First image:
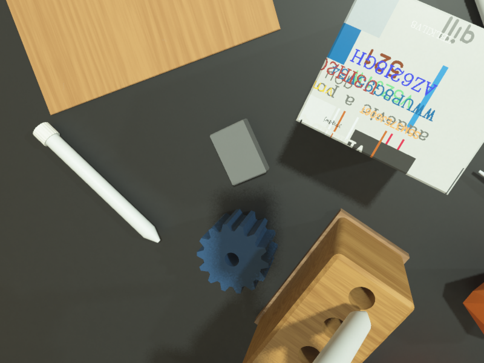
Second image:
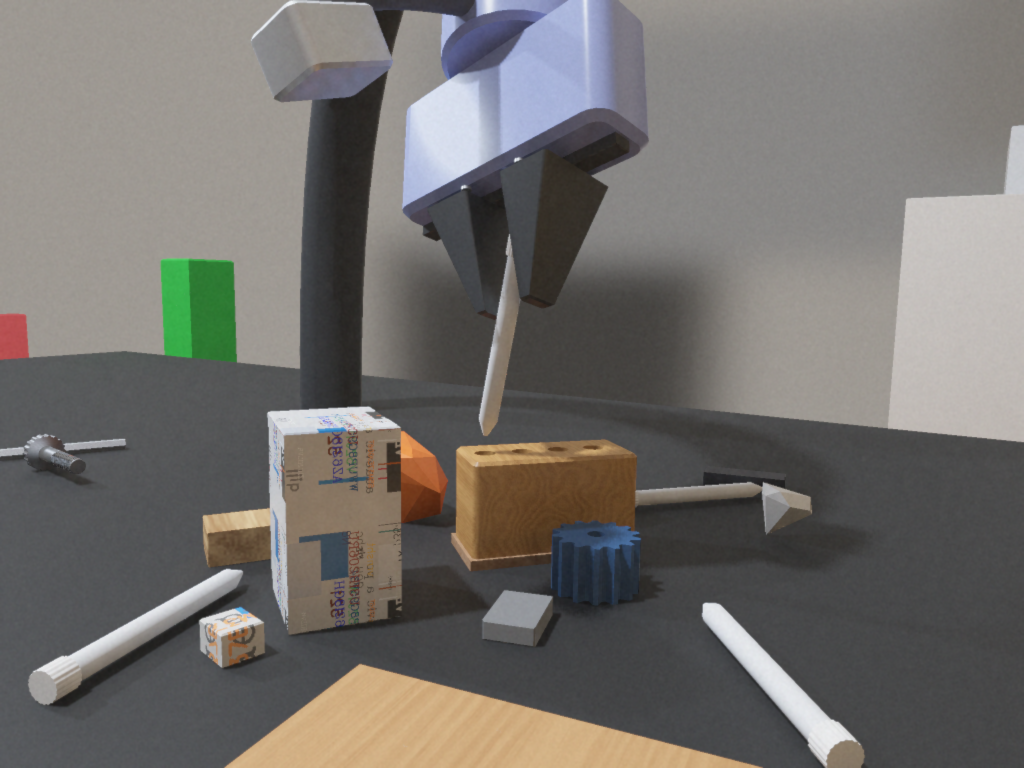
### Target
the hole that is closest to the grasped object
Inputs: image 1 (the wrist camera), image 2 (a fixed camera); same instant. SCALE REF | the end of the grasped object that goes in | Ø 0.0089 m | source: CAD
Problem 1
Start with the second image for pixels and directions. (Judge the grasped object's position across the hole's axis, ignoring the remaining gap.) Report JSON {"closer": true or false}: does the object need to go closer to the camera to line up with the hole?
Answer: {"closer": true}

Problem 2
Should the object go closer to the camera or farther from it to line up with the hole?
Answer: Closer

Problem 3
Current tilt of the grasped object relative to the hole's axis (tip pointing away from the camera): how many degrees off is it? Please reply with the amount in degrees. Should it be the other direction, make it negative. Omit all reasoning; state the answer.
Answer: 15.3

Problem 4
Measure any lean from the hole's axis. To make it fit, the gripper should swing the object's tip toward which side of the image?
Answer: Right

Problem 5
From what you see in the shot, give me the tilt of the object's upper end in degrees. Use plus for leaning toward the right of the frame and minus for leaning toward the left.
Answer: 8.8°
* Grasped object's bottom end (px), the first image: (364,313)
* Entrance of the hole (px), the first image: (361,298)
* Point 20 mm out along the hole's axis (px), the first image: (362,328)
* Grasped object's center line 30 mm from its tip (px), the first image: (338,352)
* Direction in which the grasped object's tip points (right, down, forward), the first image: [0.54, -0.14, 0.83]
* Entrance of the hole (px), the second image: (485,453)
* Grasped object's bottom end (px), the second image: (485,434)
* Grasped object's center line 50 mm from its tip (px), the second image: (503,337)
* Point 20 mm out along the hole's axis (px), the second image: (485,411)
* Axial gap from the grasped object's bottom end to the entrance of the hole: 9 mm
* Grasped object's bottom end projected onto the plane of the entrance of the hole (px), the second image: (485,452)
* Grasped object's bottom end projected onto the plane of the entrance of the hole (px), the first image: (364,301)
